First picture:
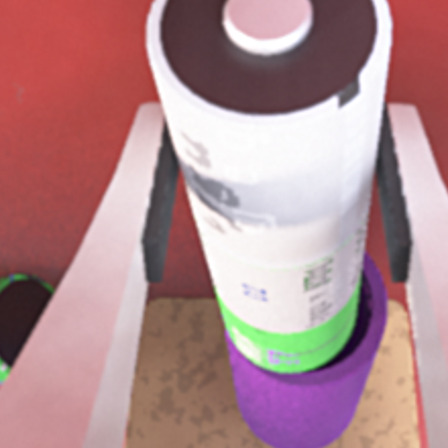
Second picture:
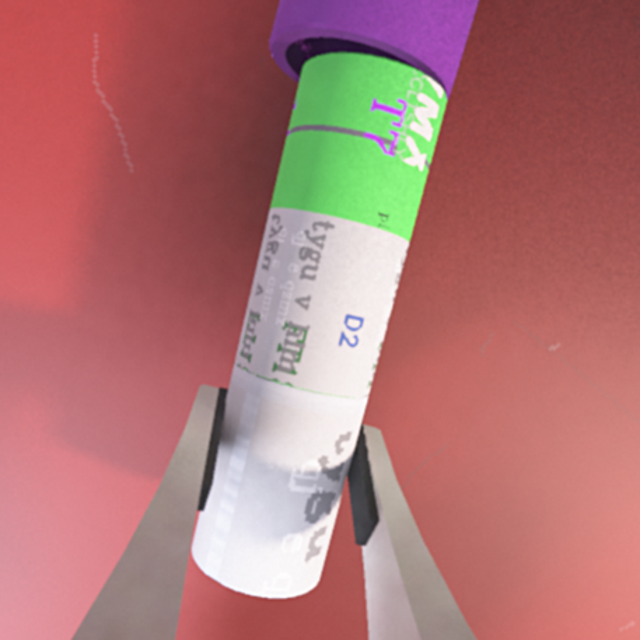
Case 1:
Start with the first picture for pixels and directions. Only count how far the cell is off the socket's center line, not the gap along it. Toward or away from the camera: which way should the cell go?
Away from the camera
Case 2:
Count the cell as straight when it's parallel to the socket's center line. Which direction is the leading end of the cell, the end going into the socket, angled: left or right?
right
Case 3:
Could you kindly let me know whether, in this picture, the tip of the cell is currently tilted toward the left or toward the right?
The tip is tilted toward the right.
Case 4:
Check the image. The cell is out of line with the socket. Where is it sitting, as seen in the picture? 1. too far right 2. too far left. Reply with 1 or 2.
2
